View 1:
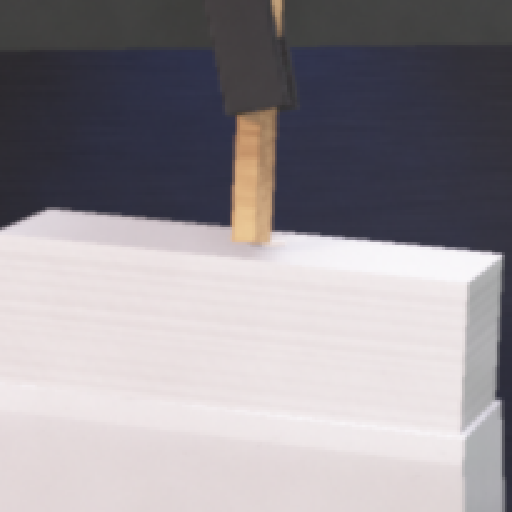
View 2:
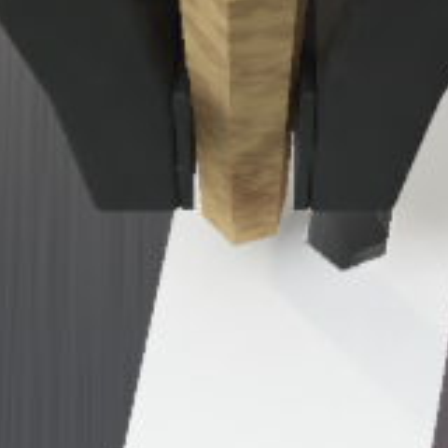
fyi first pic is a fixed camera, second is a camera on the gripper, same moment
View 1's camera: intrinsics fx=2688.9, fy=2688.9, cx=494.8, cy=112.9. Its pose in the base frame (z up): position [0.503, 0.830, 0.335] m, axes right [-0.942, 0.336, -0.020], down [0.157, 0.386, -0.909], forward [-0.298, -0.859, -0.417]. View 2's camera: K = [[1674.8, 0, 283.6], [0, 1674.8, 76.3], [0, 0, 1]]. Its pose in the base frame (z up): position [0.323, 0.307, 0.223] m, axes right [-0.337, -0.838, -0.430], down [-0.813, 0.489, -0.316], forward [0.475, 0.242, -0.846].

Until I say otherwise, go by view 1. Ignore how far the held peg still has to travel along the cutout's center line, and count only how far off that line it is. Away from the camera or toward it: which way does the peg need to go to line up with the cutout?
away

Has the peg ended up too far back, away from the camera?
No

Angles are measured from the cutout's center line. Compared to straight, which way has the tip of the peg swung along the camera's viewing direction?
Toward the camera

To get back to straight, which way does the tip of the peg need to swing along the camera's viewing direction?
Away from the camera
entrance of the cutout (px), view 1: (266, 242)
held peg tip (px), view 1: (250, 242)
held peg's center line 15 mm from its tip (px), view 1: (254, 168)
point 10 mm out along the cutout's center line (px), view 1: (268, 195)
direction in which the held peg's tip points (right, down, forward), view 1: [-0.05, 1.00, -0.04]
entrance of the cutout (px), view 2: (349, 225)
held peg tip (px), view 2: (244, 204)
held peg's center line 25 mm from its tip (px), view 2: (244, 132)
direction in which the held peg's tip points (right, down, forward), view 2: [-0.02, 0.31, 0.95]
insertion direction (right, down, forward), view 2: [0.17, 0.29, 0.94]
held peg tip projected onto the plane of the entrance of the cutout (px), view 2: (248, 208)
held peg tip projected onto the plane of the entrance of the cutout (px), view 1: (250, 252)

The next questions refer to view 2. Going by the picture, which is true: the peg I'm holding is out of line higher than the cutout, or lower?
higher

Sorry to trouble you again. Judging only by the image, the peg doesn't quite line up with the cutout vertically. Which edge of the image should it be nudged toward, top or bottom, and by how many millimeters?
Bottom, 2.0 mm
